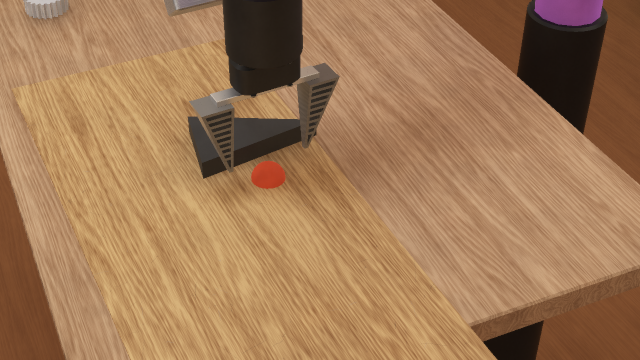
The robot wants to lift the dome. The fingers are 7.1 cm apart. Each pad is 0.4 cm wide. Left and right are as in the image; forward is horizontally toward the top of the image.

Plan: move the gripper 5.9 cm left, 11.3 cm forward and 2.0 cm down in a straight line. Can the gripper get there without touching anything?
No
